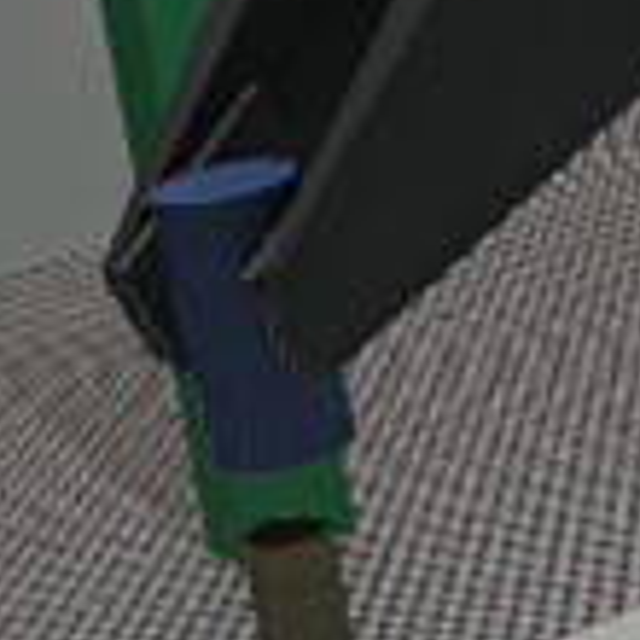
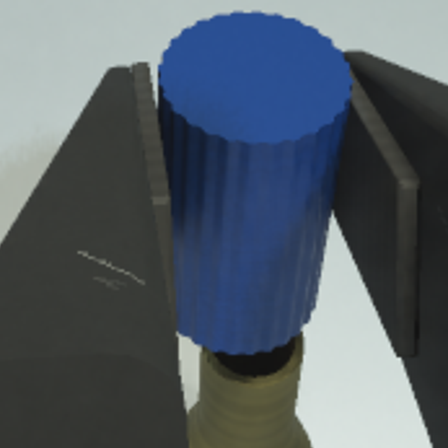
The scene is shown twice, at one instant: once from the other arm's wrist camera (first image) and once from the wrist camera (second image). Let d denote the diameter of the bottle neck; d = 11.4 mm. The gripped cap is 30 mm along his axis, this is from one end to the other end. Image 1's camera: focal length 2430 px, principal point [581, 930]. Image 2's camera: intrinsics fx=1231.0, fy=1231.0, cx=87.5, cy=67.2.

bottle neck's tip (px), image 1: [286, 530]
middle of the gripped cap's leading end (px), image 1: [285, 445]
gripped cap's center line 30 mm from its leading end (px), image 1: [223, 185]
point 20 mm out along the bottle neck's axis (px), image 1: [256, 364]
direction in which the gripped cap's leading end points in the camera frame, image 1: [0.16, 0.85, 0.51]
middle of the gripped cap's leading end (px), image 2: [235, 285]
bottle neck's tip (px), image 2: [252, 339]
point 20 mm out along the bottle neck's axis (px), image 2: [262, 231]
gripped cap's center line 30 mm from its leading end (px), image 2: [254, 77]
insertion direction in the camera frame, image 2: [0.05, 0.69, 0.72]
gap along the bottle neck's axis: 11 mm
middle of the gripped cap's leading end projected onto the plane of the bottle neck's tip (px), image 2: [231, 339]
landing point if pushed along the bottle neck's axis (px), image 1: [301, 532]
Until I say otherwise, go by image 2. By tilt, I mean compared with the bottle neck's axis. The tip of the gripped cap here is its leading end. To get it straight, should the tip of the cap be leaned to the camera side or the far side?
Lean it 3° to the far side.
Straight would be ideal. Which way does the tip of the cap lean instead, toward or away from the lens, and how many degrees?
Toward the lens, 3°
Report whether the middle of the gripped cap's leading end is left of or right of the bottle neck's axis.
left
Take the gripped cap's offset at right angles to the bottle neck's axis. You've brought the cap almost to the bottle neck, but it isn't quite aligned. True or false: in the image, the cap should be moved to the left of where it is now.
False
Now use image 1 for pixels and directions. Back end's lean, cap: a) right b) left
b
